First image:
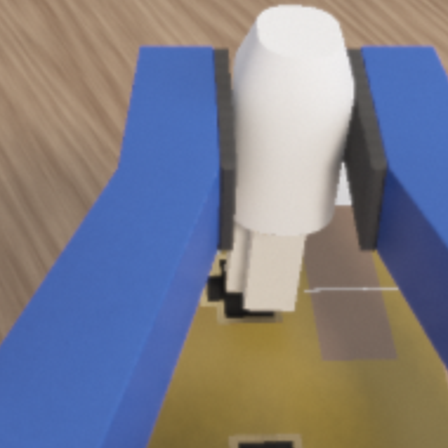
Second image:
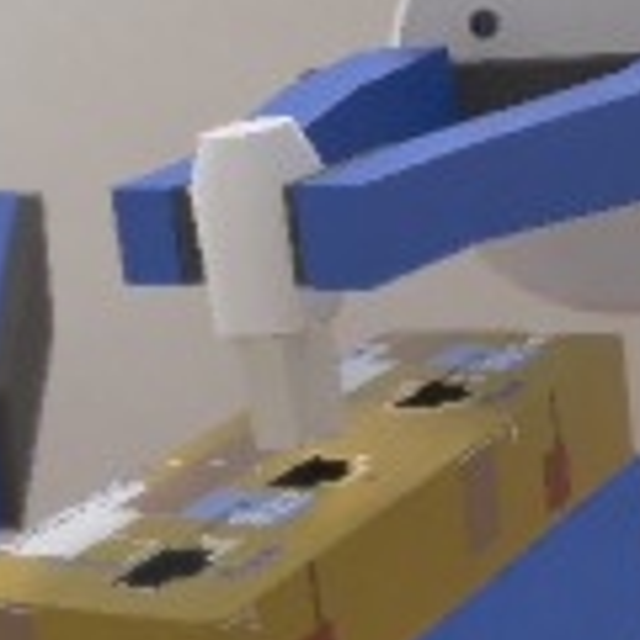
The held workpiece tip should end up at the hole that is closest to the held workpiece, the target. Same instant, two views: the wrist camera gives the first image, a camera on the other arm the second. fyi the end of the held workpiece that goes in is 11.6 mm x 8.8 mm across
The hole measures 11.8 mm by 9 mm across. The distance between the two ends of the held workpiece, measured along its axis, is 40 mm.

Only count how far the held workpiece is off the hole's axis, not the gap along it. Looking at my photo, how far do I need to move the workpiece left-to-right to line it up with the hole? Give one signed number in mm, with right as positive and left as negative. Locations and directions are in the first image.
-3 mm

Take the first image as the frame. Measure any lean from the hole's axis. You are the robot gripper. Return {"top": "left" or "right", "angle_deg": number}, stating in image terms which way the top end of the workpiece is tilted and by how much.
{"top": "right", "angle_deg": 3}

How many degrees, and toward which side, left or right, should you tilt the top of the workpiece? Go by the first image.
3 degrees, left

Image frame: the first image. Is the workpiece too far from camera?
No
